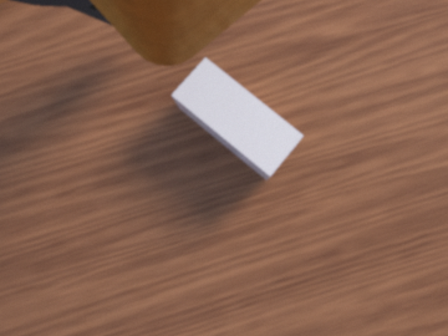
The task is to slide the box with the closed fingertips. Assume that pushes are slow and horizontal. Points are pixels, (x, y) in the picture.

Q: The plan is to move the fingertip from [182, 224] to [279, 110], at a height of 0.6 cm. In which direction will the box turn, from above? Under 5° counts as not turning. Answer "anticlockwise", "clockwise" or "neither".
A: anticlockwise
